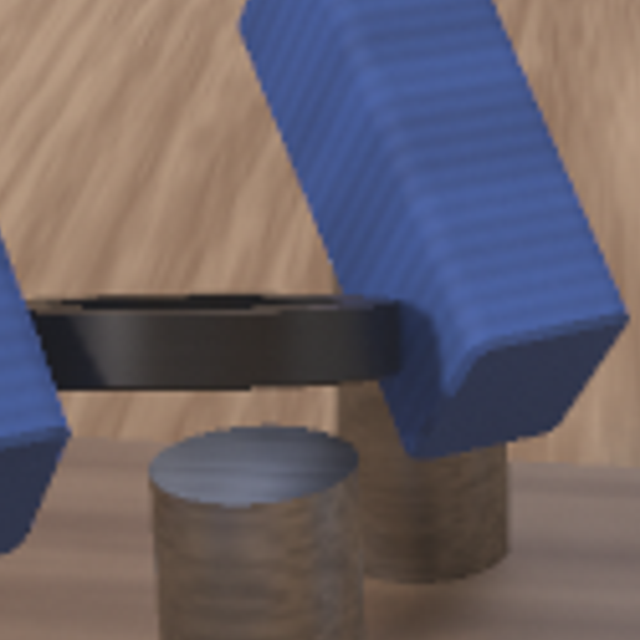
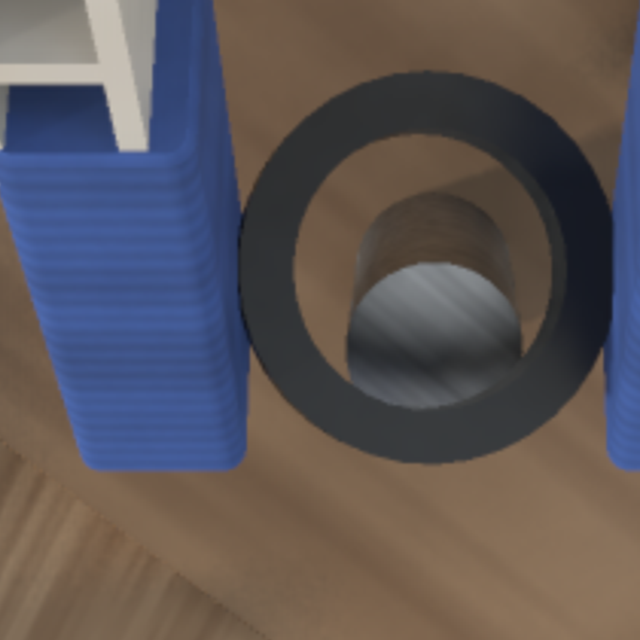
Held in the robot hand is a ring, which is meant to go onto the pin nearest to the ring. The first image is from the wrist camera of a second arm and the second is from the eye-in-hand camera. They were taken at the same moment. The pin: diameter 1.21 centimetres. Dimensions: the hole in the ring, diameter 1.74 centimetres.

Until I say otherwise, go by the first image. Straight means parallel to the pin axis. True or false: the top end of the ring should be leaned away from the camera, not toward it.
False
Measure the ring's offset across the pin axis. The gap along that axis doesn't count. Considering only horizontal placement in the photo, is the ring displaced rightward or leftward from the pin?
It's displaced leftward.
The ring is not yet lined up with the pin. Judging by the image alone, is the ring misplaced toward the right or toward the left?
Toward the left
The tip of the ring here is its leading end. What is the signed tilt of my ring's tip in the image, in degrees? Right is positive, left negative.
-3°
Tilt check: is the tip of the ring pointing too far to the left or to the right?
left
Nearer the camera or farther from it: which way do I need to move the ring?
Nearer the camera.
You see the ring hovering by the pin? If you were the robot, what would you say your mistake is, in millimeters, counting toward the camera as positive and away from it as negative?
-5.5 mm
